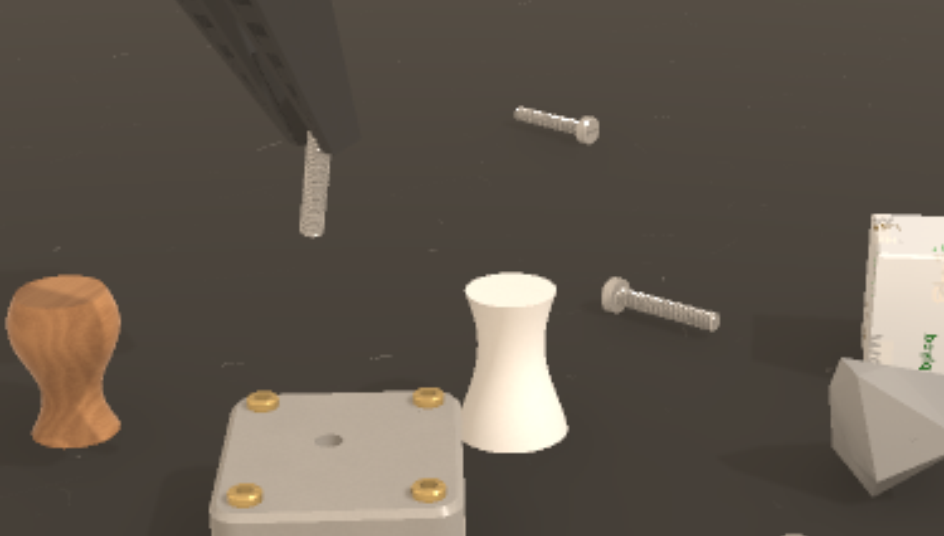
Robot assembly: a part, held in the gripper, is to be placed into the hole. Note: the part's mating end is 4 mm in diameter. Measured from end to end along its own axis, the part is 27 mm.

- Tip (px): (311, 231)
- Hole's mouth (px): (328, 440)
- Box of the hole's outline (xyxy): [314, 434, 343, 447]
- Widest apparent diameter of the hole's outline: 29 px
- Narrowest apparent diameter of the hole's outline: 13 px
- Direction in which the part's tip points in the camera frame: [-0.16, 0.79, 0.60]
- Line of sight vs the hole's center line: 63 degrees
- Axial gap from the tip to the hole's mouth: 32.7 mm
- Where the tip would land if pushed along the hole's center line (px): (321, 413)
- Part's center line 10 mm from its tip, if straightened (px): (308, 171)
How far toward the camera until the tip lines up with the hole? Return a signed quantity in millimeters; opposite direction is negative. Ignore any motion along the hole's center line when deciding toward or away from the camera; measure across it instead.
10.4
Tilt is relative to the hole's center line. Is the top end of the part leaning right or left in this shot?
Right.
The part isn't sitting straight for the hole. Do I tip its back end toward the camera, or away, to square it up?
Away
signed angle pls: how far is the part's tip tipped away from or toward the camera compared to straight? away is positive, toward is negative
+14°
